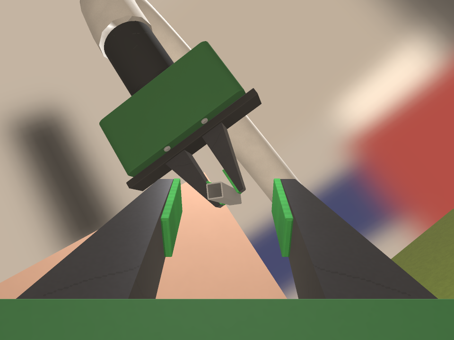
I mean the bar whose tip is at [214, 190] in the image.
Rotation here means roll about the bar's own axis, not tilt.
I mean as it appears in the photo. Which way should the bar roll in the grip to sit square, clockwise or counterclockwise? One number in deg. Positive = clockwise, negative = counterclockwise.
-27
